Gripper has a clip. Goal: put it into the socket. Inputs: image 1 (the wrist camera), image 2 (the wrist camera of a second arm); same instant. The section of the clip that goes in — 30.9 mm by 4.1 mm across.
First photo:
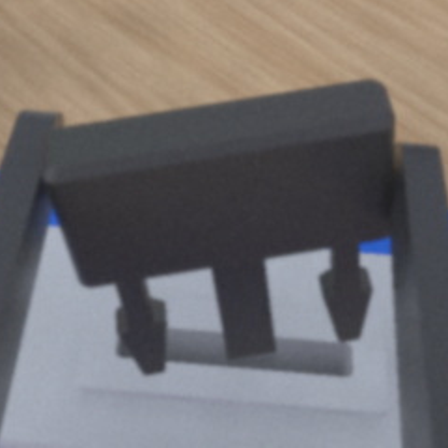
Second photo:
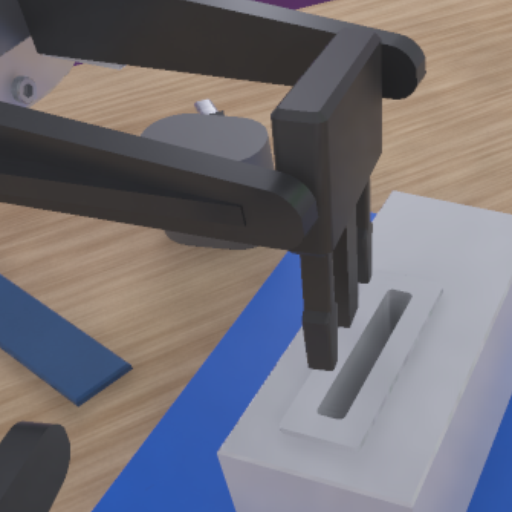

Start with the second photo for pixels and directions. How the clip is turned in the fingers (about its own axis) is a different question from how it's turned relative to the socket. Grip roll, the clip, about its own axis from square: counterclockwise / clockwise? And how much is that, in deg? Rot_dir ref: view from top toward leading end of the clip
Counterclockwise, 11°
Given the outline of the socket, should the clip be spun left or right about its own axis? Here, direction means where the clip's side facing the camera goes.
Left
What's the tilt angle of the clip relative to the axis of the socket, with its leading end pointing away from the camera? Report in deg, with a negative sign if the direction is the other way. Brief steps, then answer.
If it were straight, the clip would be seen about 47° from end-on
It's seen about 55° from end-on
Its top leans 55 - 47 = 8° away from the camera, so its leading end points toward the camera
=> -8
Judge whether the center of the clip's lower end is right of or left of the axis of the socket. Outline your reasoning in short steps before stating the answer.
Leading end at (342, 317), socket at (367, 349)
Gap along the axis ≈ 8.0 mm
Pushed straight in, it lands at (346, 351)
Its miss has a component of 21.0 px left
Scale that way ≈ 5.88 px/mm
Offset = 21.0 / 5.88 = 3.6 mm
=> Left
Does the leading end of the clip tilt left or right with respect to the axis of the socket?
Left
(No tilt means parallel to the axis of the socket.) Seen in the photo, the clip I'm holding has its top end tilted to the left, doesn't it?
No
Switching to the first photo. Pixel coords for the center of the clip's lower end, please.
(250, 343)
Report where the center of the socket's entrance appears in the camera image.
(235, 350)
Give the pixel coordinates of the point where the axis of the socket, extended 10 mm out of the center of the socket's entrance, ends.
(239, 310)
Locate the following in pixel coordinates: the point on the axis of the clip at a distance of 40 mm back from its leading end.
(217, 133)
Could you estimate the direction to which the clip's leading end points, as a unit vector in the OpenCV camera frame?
[0.09, 0.75, 0.66]
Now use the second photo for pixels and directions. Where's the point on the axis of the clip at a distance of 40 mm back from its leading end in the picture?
(332, 77)
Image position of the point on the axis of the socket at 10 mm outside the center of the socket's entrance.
(363, 306)
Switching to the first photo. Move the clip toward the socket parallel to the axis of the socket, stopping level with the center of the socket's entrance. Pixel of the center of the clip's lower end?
(246, 373)
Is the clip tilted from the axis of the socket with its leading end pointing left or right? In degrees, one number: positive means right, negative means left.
9
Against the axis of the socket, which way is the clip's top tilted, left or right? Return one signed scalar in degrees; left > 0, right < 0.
9
